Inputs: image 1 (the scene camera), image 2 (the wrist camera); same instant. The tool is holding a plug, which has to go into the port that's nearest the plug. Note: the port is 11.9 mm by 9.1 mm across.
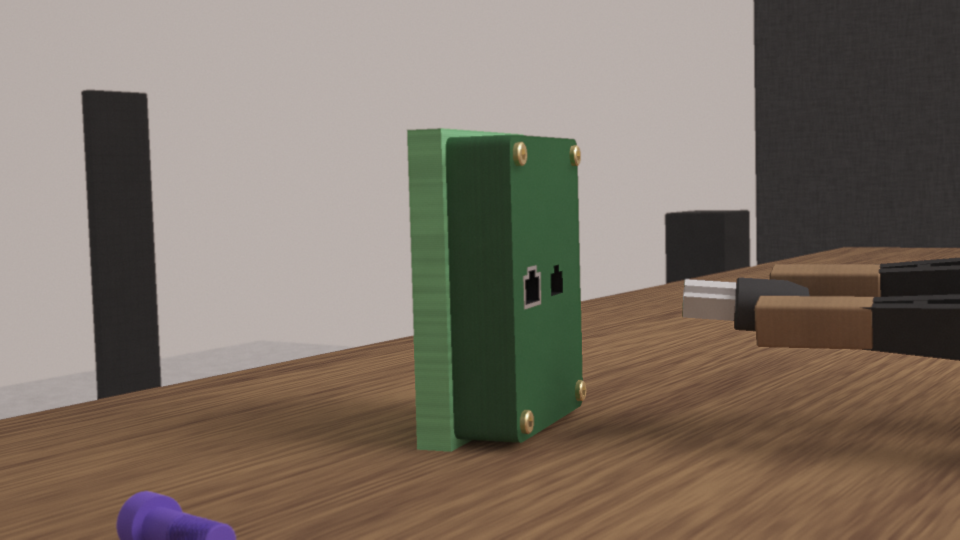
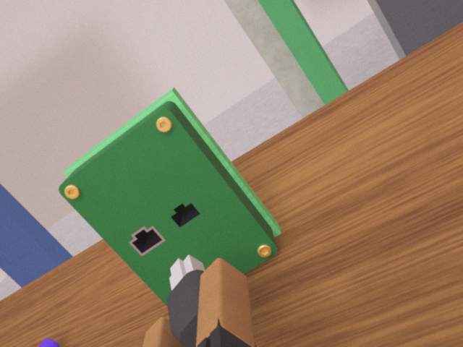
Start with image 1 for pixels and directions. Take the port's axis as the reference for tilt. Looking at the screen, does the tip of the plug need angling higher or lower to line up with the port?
Lower
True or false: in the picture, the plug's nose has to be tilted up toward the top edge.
False
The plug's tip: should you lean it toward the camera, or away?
away
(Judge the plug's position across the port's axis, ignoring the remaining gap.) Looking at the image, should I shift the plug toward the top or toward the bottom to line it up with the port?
Shift it toward the top of the image.
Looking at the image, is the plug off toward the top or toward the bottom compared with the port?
It's off toward the bottom of the image.
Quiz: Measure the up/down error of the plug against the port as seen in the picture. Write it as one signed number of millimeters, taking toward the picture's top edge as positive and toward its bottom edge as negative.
-5 mm
